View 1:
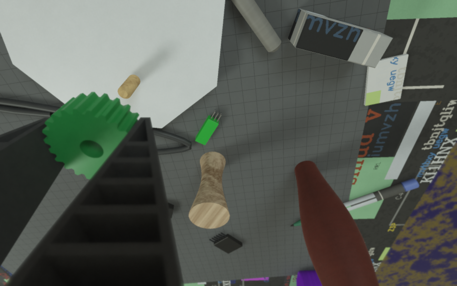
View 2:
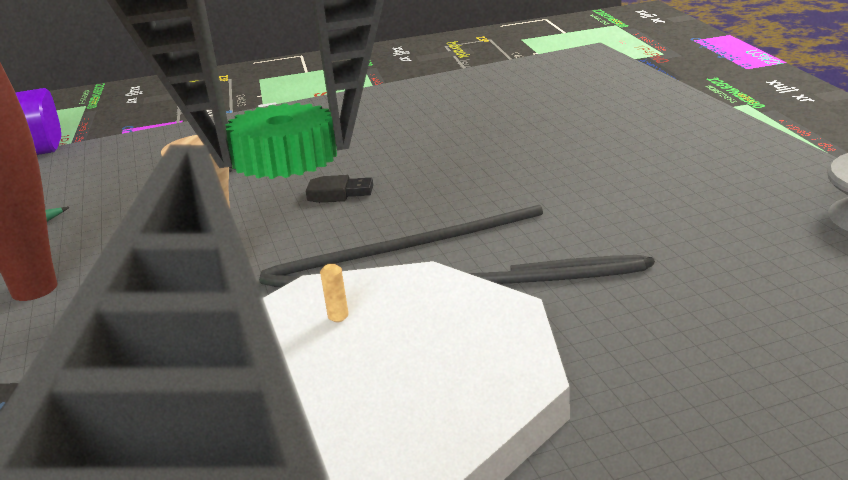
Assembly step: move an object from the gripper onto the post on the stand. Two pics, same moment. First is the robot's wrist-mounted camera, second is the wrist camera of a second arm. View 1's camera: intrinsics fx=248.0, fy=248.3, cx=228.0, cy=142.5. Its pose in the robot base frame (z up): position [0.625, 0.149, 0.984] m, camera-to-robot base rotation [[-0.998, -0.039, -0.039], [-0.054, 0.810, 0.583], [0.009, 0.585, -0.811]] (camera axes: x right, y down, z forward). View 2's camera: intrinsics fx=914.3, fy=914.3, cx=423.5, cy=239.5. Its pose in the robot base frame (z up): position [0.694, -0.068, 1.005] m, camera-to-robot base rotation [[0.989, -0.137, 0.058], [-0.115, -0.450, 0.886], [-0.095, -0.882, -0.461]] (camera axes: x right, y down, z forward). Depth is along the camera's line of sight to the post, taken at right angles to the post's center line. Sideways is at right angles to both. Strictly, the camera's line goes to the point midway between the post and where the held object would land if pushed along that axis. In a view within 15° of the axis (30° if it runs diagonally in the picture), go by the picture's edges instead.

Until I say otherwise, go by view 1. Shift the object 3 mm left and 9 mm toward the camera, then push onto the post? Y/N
No. That move goes the wrong way. Swing the object's tail end 2 degrees toward the camera, pivoting on its leading end. Shift the object 3 mm left and 9 mm away from the camera. Then slide it straight on.
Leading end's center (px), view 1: (106, 129)
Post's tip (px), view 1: (123, 93)
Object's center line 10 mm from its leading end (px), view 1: (95, 144)
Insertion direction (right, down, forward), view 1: [-0.01, -0.58, 0.81]
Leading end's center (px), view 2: (284, 158)
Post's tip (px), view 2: (330, 266)
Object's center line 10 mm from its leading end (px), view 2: (280, 128)
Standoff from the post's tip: 43 mm
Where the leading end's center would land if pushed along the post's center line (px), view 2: (305, 276)
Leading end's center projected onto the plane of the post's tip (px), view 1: (137, 86)
